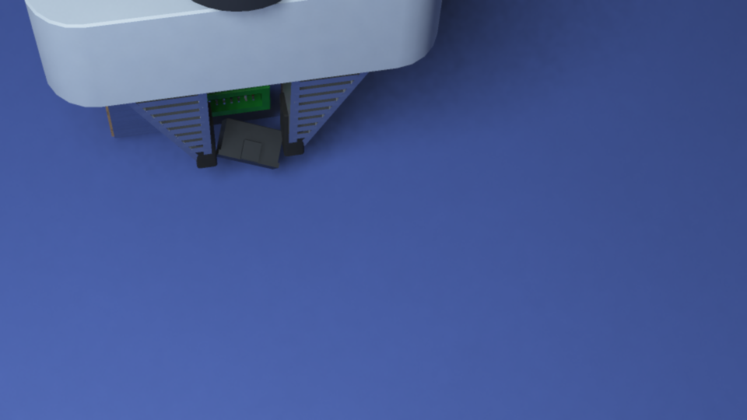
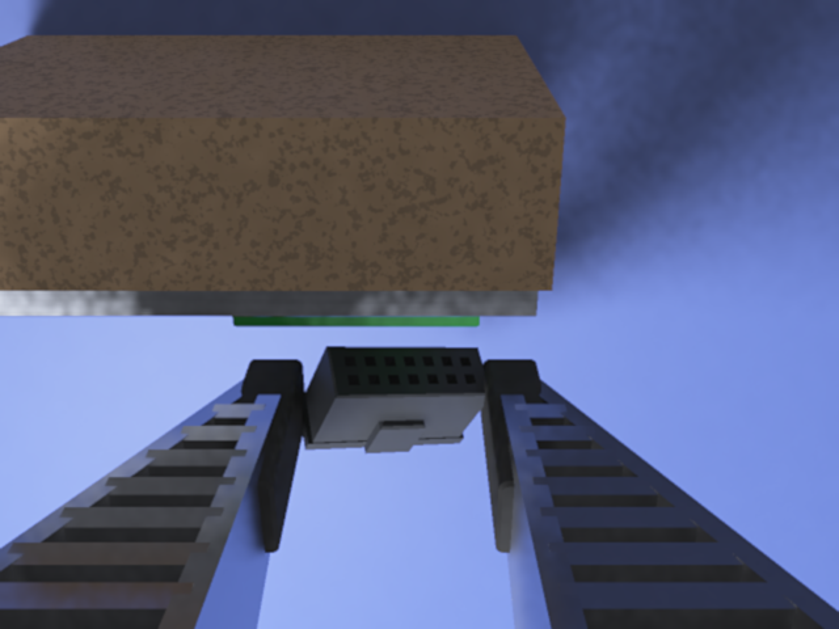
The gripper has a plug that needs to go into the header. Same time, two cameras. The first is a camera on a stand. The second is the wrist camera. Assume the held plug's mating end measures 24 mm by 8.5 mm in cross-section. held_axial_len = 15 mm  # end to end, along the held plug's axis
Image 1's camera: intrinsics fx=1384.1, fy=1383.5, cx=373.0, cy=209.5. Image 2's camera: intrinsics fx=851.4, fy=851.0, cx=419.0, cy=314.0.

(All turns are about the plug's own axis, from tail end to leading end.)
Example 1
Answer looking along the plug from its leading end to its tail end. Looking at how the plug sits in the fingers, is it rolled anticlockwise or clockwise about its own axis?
anticlockwise

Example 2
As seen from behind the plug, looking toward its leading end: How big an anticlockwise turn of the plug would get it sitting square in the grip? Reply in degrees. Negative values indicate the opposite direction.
13

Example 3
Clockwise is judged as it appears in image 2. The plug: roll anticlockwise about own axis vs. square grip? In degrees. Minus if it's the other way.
13

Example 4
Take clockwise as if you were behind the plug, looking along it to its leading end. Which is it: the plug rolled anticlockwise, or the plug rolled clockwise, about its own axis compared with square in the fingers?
clockwise
